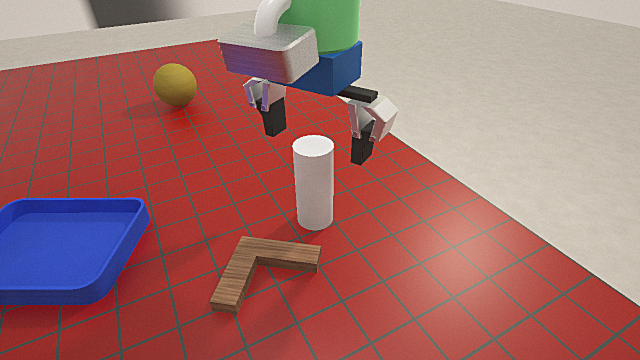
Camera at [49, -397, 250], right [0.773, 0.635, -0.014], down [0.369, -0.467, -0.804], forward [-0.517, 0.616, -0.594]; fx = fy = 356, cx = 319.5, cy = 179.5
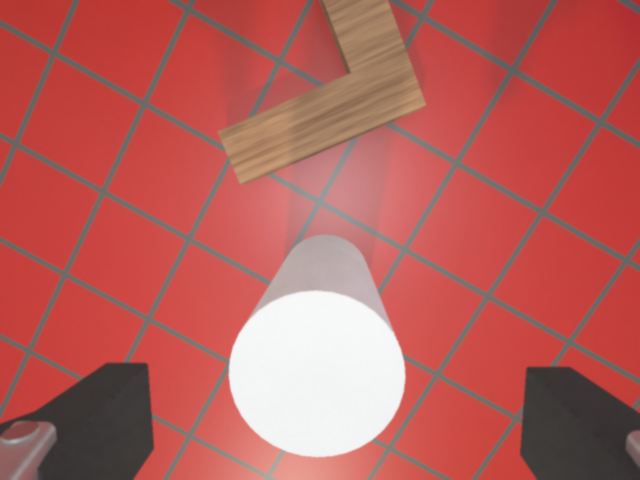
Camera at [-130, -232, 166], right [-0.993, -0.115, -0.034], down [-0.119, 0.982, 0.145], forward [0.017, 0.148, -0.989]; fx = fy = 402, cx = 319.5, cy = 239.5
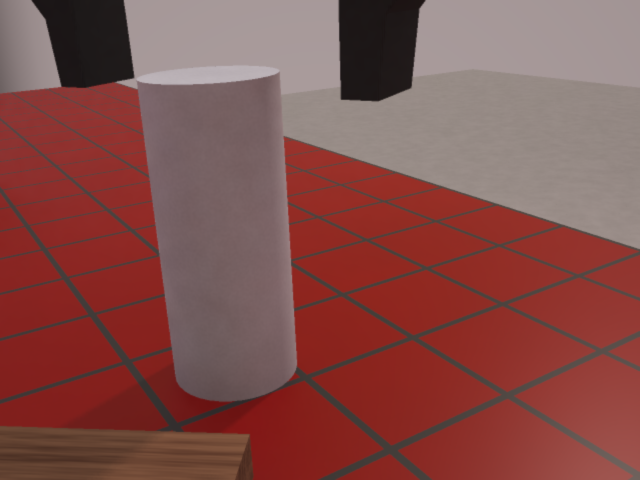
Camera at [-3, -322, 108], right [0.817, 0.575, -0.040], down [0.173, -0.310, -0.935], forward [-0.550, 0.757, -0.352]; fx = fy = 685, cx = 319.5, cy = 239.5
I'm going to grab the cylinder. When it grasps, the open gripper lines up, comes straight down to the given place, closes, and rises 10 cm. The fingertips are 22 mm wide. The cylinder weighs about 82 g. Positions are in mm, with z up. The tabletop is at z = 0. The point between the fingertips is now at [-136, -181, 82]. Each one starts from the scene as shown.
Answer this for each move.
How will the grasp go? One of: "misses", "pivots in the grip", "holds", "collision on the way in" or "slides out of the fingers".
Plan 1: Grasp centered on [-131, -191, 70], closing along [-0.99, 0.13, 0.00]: holds
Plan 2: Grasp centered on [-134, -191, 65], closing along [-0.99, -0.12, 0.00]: holds
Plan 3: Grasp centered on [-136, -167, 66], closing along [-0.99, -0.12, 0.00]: slides out of the fingers
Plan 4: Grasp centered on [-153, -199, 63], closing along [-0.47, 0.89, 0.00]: slides out of the fingers
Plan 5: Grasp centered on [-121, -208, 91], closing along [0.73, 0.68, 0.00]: misses
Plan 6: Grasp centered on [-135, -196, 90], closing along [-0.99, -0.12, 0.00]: misses
